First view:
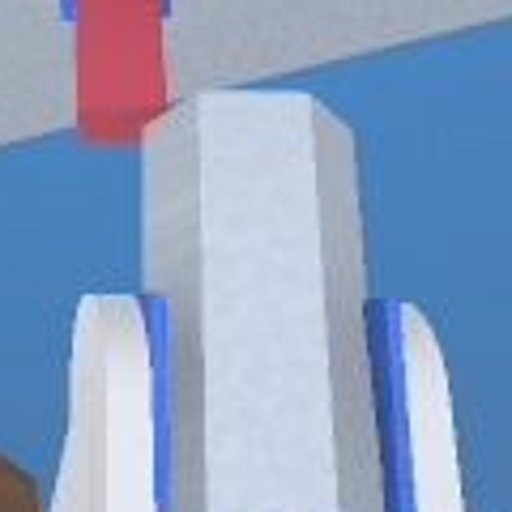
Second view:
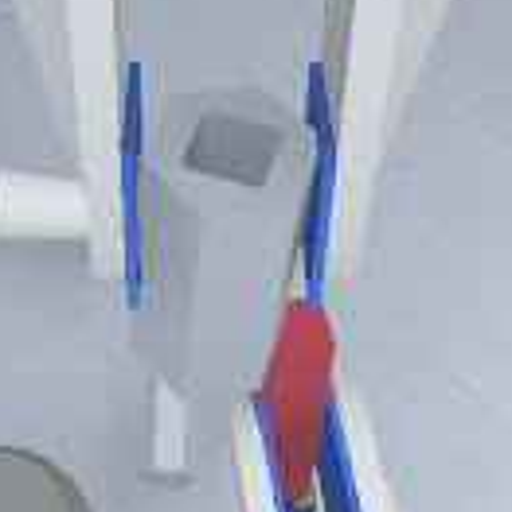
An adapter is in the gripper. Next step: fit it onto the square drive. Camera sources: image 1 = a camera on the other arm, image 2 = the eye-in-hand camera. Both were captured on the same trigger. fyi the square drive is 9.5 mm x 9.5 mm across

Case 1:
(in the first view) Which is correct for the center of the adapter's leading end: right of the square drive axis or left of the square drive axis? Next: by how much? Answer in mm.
13 mm right
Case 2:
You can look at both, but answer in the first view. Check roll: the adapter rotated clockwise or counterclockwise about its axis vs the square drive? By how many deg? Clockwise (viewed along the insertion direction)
29° clockwise
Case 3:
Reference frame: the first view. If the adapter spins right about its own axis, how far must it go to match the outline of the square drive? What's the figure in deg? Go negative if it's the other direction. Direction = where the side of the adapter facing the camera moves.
-29
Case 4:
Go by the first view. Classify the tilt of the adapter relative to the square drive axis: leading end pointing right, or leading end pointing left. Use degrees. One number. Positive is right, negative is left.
4
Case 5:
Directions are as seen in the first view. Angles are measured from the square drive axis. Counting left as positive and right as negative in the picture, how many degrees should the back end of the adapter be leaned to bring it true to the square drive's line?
-4°
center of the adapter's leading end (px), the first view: (246, 126)
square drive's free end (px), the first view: (122, 125)
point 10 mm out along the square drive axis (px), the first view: (127, 215)
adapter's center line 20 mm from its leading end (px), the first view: (254, 314)
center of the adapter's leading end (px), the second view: (205, 339)
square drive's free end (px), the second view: (295, 326)
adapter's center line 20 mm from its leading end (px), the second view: (217, 254)
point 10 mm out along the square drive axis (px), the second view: (301, 285)
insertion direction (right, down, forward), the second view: [0.04, 0.64, 0.77]
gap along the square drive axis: 1 mm
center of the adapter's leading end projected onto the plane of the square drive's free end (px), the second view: (205, 342)
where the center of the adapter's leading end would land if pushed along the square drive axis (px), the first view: (246, 119)
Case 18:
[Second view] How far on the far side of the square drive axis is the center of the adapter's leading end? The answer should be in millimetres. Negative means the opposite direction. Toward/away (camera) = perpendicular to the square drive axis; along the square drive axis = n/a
-4
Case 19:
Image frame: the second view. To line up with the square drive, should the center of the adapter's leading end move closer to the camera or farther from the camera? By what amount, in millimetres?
4 mm farther
